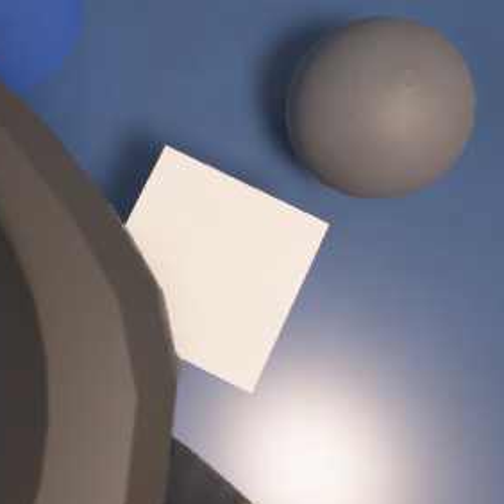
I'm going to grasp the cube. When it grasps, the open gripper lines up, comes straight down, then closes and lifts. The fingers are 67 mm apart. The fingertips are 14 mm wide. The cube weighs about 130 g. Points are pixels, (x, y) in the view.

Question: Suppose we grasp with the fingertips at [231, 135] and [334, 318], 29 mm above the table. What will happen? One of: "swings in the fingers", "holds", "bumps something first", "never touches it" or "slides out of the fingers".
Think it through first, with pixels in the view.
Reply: Way in: clear.
The fingers overlap it by 23 mm from their tips.
They meet a corner or a slope.
That's too steep for friction to hold.
Answer: slides out of the fingers
